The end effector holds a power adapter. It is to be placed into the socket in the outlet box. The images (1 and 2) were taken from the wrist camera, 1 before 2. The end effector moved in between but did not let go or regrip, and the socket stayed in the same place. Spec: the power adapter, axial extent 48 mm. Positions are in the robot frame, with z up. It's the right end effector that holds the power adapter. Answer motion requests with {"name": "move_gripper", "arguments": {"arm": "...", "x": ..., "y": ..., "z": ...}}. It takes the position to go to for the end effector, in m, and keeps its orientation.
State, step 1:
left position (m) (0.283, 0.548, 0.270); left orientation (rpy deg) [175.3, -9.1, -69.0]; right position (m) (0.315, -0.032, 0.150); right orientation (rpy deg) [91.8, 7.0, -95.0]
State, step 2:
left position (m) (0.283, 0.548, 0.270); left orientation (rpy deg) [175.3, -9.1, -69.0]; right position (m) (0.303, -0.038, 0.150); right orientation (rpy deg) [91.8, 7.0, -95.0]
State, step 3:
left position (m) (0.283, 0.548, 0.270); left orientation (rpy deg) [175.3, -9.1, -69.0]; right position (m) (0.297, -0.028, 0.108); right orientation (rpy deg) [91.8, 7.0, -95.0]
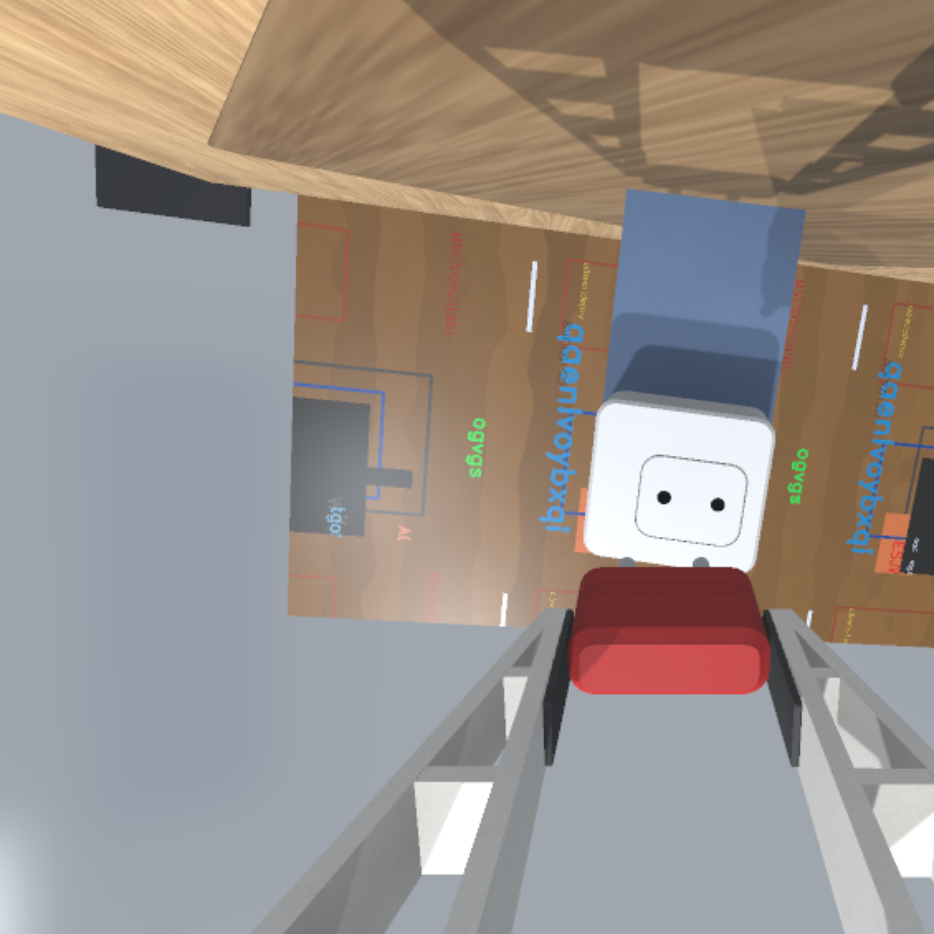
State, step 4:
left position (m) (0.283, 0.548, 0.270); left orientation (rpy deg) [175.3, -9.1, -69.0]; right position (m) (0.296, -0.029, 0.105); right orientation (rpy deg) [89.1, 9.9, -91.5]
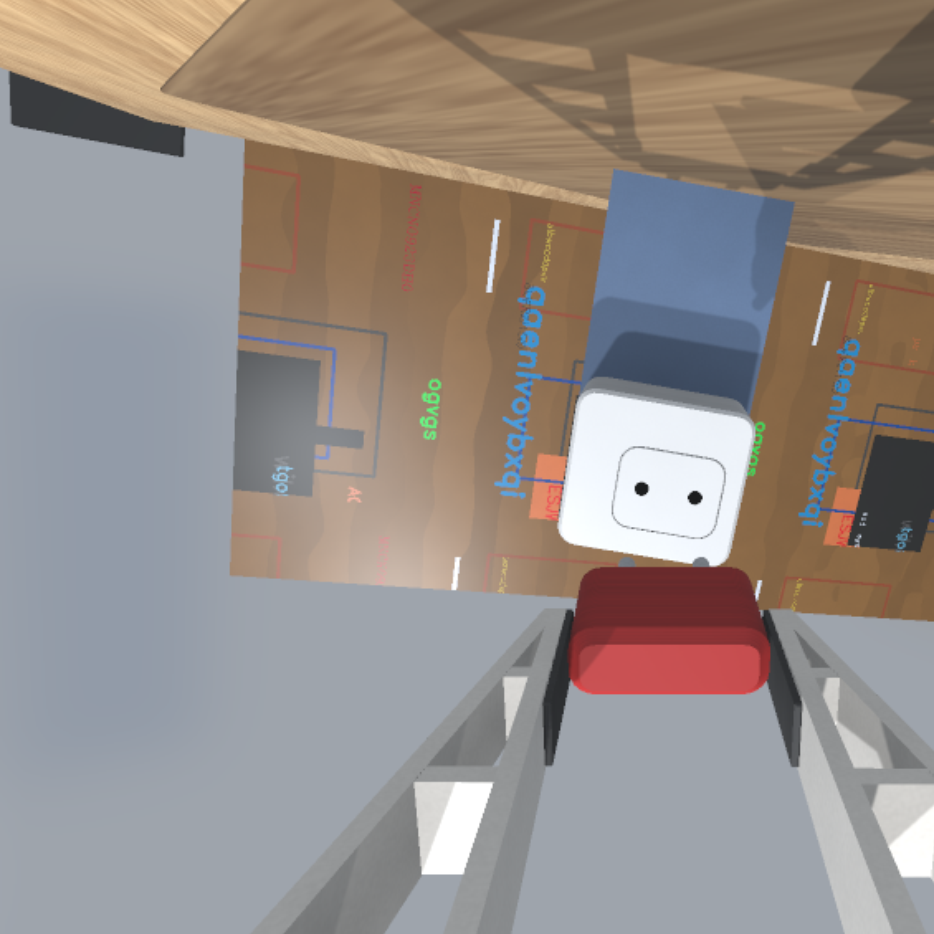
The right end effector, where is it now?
(0.296, -0.029, 0.105)
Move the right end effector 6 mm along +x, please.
{"name": "move_gripper", "arguments": {"arm": "right", "x": 0.302, "y": -0.029, "z": 0.105}}
